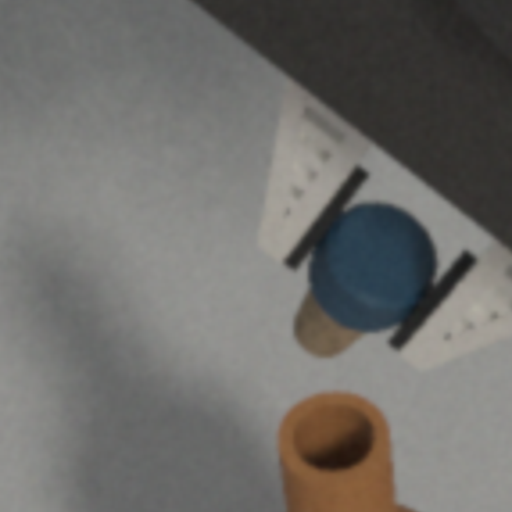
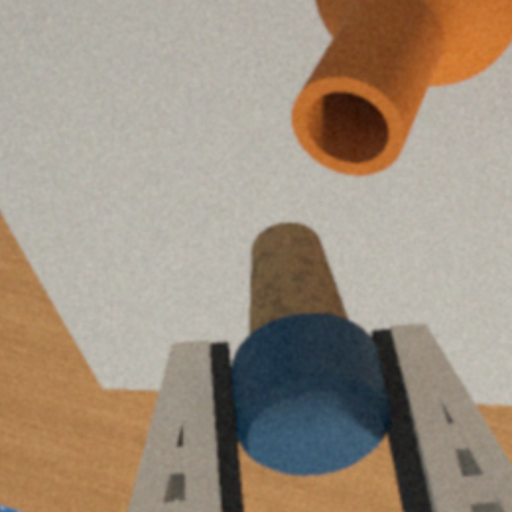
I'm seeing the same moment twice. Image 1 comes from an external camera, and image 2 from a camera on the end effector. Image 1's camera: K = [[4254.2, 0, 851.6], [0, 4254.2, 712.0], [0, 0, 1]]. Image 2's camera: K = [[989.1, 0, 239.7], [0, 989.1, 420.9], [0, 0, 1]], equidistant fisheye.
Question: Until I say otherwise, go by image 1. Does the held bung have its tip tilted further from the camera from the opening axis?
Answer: yes
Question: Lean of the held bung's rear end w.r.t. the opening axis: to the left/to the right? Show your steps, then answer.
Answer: Tip at [321, 330]
20 mm back along its center line: [364, 278]
If it were straight, that would be at [312, 247]
The difference has a component of 47.4 px to the right
At about 7.15 px/mm, that's 47.4 / 7.15 = 6.6 mm
Its rear end leans asin(6.6 / 20) = 19° that way, so its tip points to the left
So: right
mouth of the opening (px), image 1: [333, 437]
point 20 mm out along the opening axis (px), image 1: [325, 360]
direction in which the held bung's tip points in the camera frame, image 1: [-0.40, 0.29, 0.87]
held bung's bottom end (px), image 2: [286, 249]
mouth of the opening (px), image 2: [347, 128]
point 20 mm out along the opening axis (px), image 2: [305, 210]
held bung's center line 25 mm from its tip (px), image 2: [310, 402]
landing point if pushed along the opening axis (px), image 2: [347, 128]
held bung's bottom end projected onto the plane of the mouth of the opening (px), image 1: [333, 438]
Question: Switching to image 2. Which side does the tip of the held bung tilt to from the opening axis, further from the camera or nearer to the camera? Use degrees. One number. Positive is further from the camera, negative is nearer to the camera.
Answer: 9
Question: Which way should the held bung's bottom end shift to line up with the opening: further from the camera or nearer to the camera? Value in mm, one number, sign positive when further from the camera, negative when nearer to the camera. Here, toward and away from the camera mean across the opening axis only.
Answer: -0.1
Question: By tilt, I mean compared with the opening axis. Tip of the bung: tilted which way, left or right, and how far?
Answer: 23° to the left
